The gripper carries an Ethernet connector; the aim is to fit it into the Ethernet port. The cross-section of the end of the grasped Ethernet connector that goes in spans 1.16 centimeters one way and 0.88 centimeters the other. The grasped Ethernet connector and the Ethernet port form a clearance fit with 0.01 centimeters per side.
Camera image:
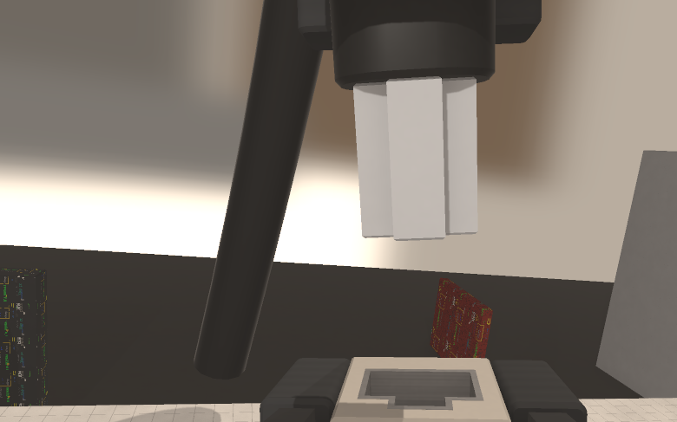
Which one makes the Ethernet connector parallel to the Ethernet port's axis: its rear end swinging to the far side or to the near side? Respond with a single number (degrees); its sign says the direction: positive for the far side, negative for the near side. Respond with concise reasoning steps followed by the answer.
Tip at (419, 230)
20 mm back along its center line: (412, 30)
If it were straight, that would be at (419, 32)
The difference has a component of 2.6 px to the near side
At about 2.6 px/mm, that's 2.6 / 2.6 = 1.0 mm
Its rear end leans asin(1.0 / 20) = 3° that way, so its tip points to the far side
So: 3

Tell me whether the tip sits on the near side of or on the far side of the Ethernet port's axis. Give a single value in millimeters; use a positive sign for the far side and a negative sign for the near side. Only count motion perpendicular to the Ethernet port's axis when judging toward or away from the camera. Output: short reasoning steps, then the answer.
Tip at (419, 230), Ethernet port at (420, 383)
Gap along the axis ≈ 17.4 mm
Pushed straight in, it lands at (419, 383)
Its miss has a component of 0.0 px to the far side
Scale that way ≈ 3.66 px/mm
Offset = 0.0 / 3.66 = 0.0 mm
So: 0.0

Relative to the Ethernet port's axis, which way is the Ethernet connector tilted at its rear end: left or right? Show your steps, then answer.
Tip at (419, 230)
20 mm back along its center line: (412, 30)
If it were straight, that would be at (419, 32)
The difference has a component of 6.4 px left
At about 10.12 px/mm, that's 6.4 / 10.12 = 0.6 mm
Its rear end leans asin(0.6 / 20) = 2° that way, so its tip points right
So: left

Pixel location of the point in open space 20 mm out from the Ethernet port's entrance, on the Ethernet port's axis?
(419, 206)

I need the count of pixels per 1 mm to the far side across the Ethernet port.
3.7

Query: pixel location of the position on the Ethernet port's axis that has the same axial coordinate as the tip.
(419, 230)
